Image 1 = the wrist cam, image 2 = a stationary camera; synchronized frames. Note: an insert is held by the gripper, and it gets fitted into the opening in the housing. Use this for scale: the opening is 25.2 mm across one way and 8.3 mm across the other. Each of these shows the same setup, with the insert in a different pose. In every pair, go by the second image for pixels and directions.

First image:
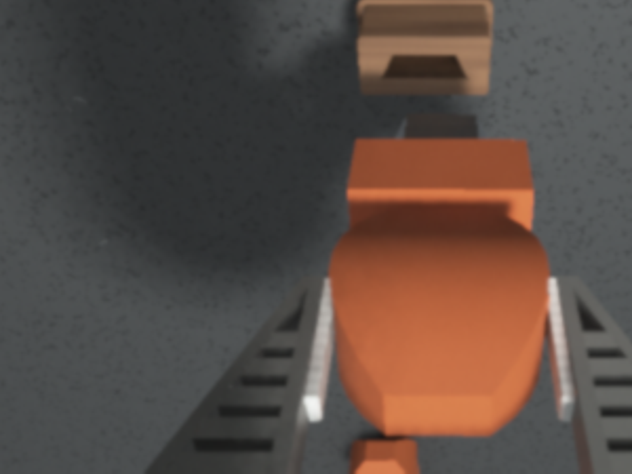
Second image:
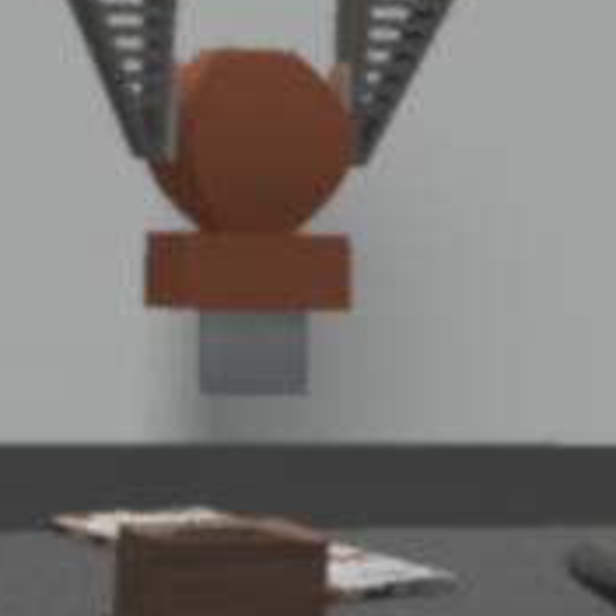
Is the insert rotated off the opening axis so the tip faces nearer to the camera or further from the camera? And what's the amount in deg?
Nearer, 4°
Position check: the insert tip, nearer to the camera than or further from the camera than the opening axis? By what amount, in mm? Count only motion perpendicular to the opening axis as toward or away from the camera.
Further, 4.5 mm
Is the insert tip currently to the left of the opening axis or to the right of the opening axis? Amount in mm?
Right, 3.3 mm
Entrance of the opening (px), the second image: [223, 530]
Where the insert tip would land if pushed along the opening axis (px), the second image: [240, 527]

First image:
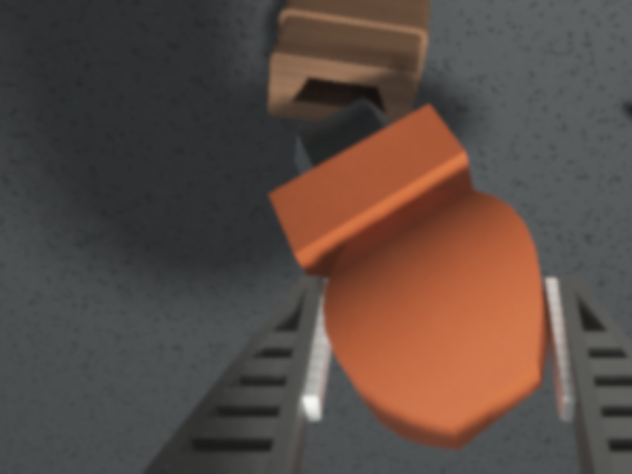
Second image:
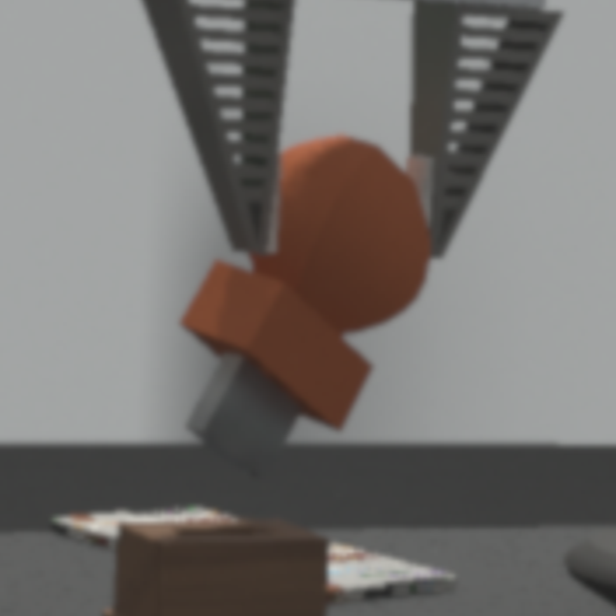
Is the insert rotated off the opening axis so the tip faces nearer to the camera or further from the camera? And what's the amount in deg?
Nearer, 18°
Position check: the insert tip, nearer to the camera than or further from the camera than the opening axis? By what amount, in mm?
Further, 3.6 mm
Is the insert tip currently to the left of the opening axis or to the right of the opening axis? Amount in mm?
Left, 1.5 mm
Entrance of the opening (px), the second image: [223, 530]
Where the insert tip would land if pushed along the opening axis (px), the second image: [216, 526]

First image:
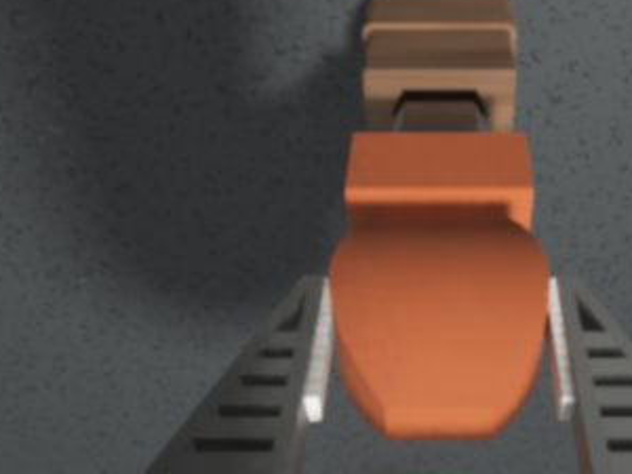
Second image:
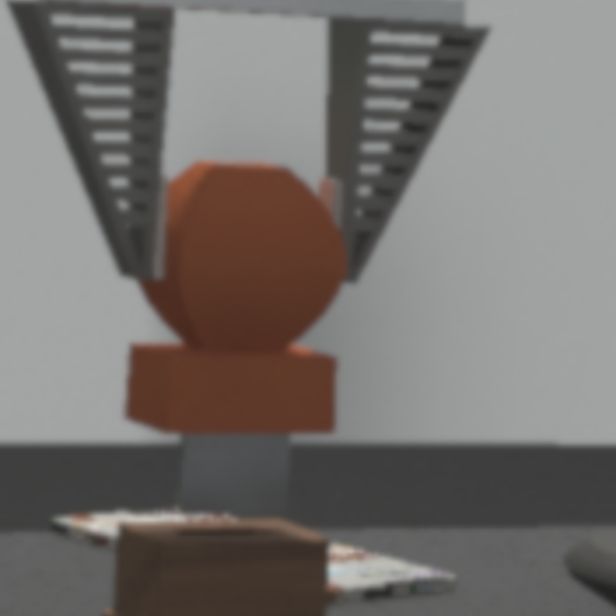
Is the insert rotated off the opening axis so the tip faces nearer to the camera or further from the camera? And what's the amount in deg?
0°
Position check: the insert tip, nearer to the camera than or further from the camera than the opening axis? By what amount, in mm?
0.0 mm
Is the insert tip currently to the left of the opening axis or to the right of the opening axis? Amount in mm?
0.0 mm
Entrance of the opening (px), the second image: [223, 530]
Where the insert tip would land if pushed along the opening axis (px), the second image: [223, 530]

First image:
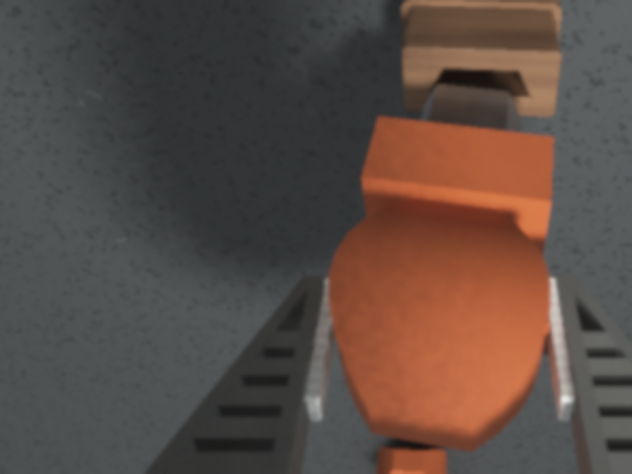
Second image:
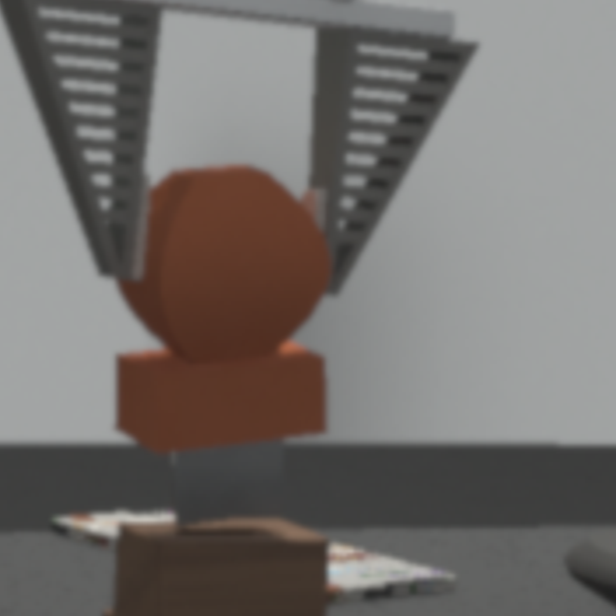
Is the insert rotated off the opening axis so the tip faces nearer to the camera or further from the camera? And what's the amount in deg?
Further, 7°
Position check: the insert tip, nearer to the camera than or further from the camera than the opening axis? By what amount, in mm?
Nearer, 2.3 mm
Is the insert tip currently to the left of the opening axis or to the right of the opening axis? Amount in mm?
Left, 0.7 mm
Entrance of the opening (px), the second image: [223, 530]
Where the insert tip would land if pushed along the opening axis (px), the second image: [219, 532]

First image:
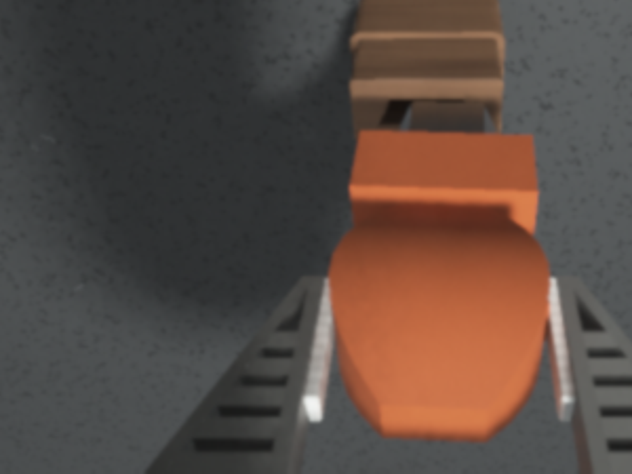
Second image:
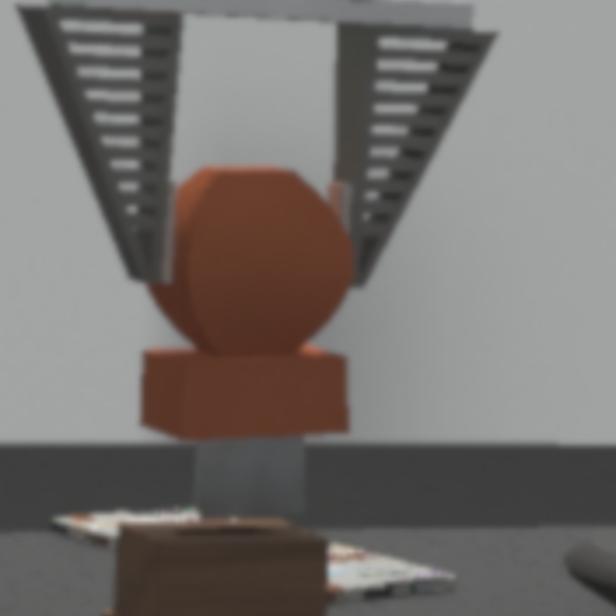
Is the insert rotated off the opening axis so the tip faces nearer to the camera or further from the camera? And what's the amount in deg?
Further, 1°
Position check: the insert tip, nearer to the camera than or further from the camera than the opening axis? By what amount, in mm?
Further, 4.6 mm
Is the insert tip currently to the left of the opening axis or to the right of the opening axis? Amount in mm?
Right, 3.6 mm
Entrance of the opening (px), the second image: [223, 530]
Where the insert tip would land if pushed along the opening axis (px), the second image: [241, 527]

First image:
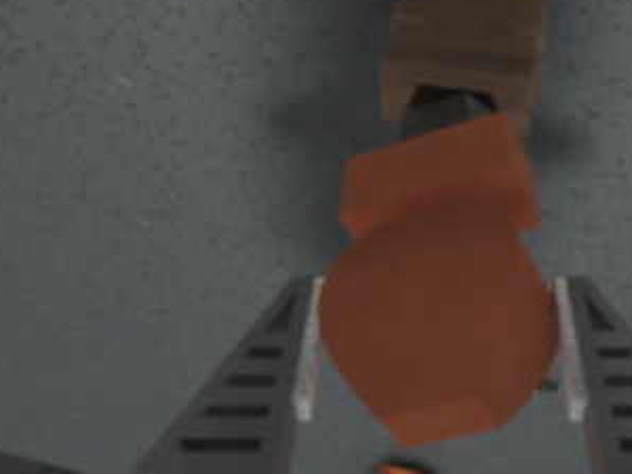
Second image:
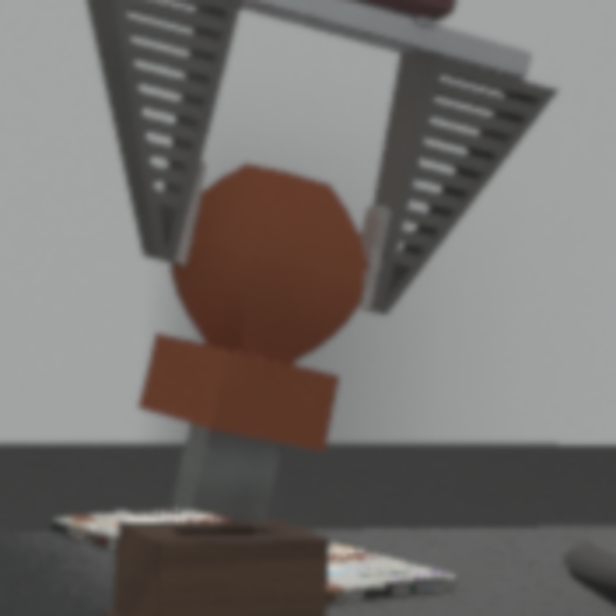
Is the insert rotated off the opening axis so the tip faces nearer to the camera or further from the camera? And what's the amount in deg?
Nearer, 6°
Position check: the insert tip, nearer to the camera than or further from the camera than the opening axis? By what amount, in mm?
Nearer, 2.3 mm
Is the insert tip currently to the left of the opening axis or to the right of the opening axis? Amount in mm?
Left, 2.1 mm
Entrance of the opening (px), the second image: [223, 530]
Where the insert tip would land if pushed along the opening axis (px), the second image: [212, 531]
